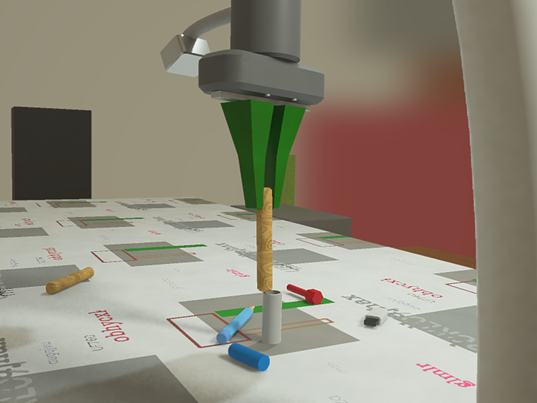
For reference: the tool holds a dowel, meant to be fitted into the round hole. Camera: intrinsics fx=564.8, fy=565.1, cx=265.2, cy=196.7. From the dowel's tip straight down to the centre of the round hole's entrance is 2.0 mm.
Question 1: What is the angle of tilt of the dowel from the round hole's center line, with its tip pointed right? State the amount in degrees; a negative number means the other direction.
2

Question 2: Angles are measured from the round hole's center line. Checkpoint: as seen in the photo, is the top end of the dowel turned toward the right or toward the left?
left

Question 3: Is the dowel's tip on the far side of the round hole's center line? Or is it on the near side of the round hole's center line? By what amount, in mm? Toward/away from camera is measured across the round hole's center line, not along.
Unclear from this view: somewhere between 14.0 mm to the near side and 1.0 mm to the far side. I'd look again from closer, or from another side.
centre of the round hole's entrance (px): (272, 292)
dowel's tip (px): (264, 290)
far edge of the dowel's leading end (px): (264, 289)
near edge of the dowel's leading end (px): (264, 291)
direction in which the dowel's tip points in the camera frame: [0.01, 1.00, 0.08]
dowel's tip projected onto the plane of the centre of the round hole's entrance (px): (264, 292)
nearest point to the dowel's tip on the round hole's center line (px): (272, 290)
